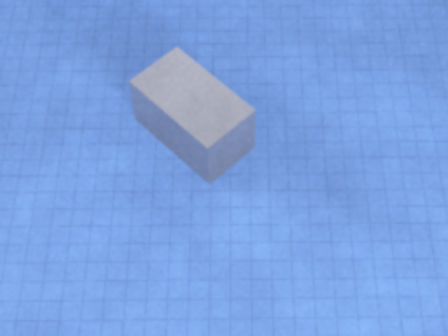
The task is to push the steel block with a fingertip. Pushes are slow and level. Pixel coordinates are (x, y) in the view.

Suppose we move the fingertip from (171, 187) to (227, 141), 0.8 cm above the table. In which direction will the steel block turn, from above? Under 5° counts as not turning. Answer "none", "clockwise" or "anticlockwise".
anticlockwise
